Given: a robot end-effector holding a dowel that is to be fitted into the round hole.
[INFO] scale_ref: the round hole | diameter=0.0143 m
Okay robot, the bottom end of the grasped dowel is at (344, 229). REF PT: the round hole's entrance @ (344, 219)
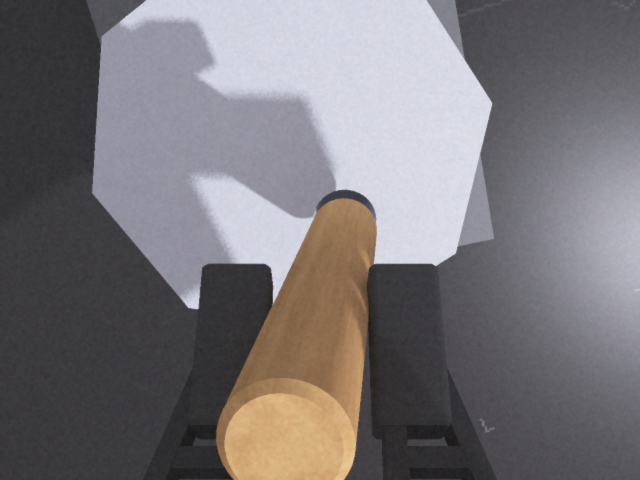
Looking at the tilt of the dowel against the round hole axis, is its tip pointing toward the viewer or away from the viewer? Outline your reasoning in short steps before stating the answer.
Tip at (344, 229)
50 mm back along its center line: (321, 312)
If it were straight, that would be at (344, 338)
The difference has a component of 25.5 px toward the viewer
At about 6.15 px/mm, that's 25.5 / 6.15 = 4.1 mm
Its tail end leans asin(4.1 / 50) = 5° that way, so its tip points away from the viewer
Final answer: Away

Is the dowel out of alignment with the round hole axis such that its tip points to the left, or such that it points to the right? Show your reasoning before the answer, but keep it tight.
Tip at (344, 229)
50 mm back along its center line: (321, 312)
If it were straight, that would be at (344, 338)
The difference has a component of 23.0 px to the left
At about 6.81 px/mm, that's 23.0 / 6.81 = 3.4 mm
Its tail end leans asin(3.4 / 50) = 4° that way, so its tip points to the right
Final answer: Right

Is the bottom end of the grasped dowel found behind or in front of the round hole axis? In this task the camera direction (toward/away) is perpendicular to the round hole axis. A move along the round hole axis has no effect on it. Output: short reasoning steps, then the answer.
Tip at (344, 229), round hole at (344, 219)
Gap along the axis ≈ 11.2 mm
Pushed straight in, it lands at (344, 213)
Its miss has a component of 6.5 px toward the viewer
Scale that way ≈ 4.21 px/mm
Offset = 6.5 / 4.21 = 1.5 mm
Final answer: In front

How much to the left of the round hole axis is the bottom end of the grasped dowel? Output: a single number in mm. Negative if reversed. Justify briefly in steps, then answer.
Tip at (344, 229), round hole at (344, 219)
Gap along the axis ≈ 11.2 mm
Pushed straight in, it lands at (344, 213)
Its miss has a component of 0.2 px to the left
Scale that way ≈ 4.42 px/mm
Offset = 0.2 / 4.42 = 0.0 mm
Final answer: 0.0

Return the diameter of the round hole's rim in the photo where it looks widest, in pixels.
63 px

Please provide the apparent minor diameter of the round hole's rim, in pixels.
59 px

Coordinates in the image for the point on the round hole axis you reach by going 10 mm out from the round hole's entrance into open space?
(344, 234)
